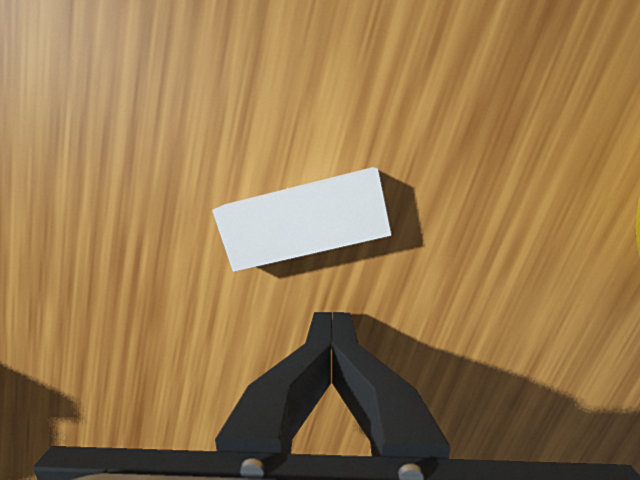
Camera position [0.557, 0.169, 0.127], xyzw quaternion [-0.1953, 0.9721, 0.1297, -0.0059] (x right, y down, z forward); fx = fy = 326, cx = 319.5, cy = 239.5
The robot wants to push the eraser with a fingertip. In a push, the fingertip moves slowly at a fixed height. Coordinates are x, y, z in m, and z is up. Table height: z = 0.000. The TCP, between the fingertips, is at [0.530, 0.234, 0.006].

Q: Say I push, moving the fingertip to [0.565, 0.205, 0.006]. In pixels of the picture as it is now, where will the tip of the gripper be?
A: [276, 235]

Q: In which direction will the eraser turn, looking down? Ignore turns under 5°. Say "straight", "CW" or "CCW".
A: CW
